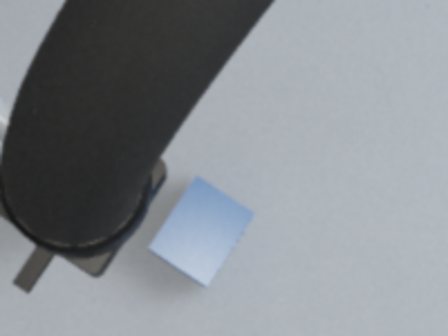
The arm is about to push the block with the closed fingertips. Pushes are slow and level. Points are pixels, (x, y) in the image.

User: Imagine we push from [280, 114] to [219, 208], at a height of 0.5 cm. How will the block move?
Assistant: It slides along with almost no turn.
